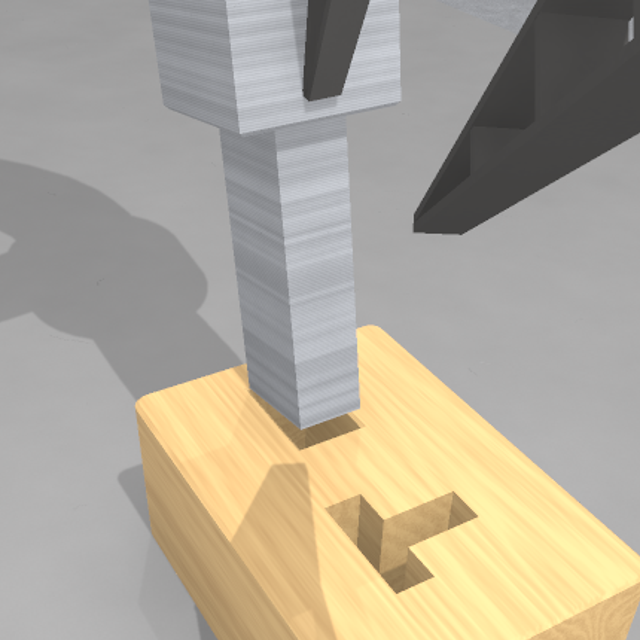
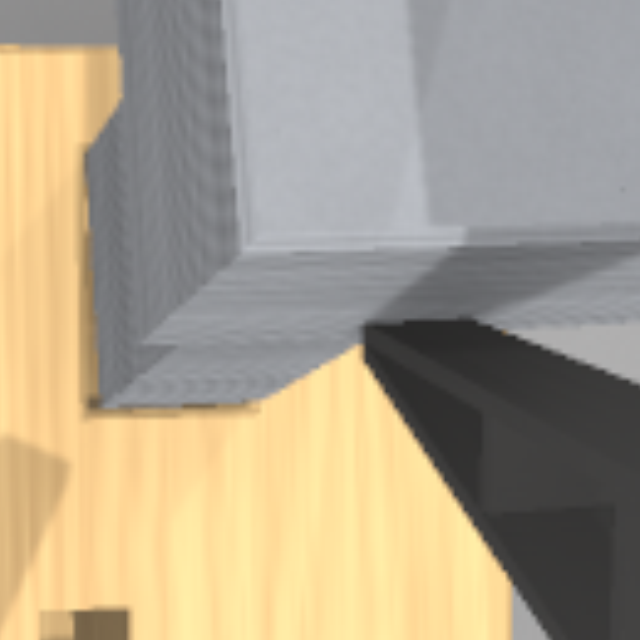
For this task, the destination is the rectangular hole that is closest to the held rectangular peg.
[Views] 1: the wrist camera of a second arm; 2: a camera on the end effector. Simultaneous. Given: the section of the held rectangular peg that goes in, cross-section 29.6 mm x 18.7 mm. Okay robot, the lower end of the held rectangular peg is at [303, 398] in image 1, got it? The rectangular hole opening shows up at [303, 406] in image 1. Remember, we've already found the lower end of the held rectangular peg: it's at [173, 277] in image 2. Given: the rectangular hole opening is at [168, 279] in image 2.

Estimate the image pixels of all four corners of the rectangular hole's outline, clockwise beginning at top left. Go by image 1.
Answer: [248, 388], [306, 369], [361, 425], [300, 447]
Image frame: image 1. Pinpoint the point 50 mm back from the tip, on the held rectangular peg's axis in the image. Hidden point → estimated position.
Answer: [288, 224]
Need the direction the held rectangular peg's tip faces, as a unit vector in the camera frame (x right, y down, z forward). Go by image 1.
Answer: [0.07, 0.85, 0.51]
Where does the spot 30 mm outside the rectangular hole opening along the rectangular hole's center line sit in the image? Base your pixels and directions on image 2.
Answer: [228, 273]
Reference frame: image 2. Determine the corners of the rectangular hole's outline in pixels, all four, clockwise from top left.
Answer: [84, 150], [245, 150], [251, 406], [88, 411]
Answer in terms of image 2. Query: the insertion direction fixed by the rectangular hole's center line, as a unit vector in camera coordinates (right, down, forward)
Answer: [-0.19, 0.15, 0.97]
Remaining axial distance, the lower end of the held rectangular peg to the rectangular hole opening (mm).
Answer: 2.8 mm
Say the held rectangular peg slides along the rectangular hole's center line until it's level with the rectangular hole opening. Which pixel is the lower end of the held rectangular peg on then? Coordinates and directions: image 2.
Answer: [168, 278]
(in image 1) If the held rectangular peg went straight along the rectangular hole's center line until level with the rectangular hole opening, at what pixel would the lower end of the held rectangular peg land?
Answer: [303, 406]
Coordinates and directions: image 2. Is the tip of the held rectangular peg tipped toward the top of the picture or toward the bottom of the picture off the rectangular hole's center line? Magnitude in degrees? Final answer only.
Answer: down, 10 deg
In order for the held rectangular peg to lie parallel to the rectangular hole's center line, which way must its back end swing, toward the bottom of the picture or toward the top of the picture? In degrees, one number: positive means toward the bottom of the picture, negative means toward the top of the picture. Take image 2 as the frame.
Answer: 10
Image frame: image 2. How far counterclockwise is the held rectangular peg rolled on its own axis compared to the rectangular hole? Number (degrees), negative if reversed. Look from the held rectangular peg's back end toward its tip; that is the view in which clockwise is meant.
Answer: 1
